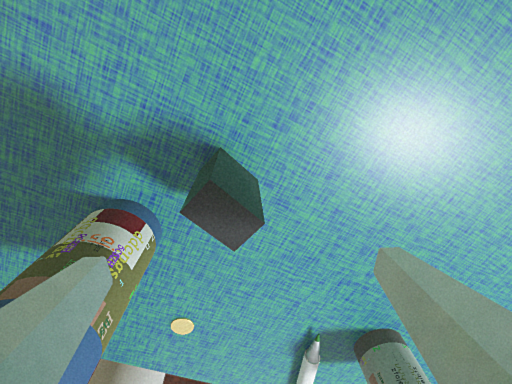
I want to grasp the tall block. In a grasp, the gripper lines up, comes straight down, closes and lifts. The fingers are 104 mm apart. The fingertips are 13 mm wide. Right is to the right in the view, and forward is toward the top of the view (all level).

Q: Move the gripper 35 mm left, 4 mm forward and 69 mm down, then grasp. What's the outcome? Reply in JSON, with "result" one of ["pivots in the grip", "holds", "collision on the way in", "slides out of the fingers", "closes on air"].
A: {"result": "holds"}

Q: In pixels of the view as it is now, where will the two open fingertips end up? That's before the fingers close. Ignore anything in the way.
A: [105, 189] and [271, 186]

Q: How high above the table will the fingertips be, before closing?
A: 21 mm

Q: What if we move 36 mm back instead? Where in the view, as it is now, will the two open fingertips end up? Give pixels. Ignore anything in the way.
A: [129, 333] and [360, 323]
